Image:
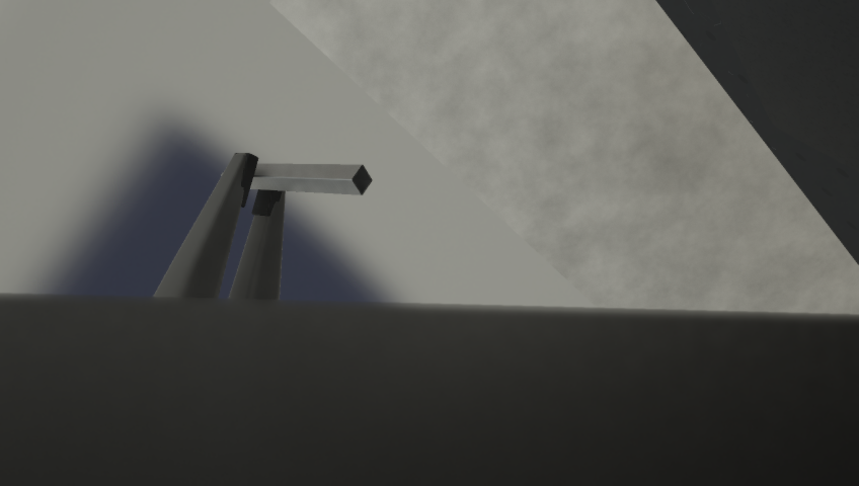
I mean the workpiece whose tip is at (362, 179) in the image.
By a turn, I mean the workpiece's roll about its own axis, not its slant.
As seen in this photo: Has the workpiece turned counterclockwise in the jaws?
no
